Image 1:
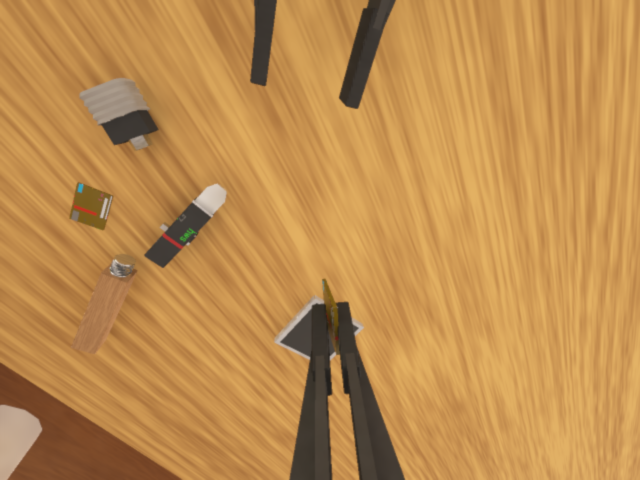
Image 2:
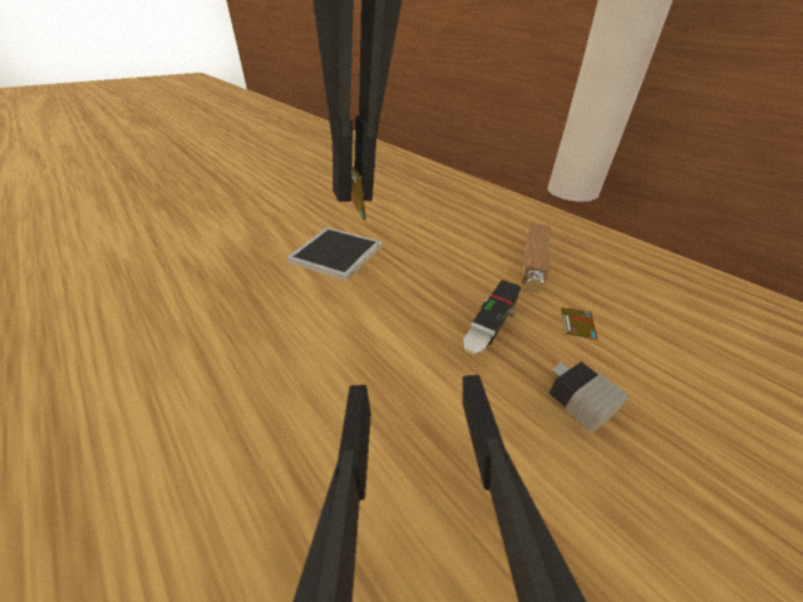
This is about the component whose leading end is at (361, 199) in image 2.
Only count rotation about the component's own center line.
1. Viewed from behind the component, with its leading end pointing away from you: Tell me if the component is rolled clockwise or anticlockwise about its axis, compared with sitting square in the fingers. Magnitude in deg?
clockwise, 11 deg

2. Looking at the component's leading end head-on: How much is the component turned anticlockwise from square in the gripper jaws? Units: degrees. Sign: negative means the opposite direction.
11

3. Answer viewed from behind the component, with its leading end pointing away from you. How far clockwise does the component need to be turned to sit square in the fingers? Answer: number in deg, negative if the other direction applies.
-11

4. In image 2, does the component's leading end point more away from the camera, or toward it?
toward
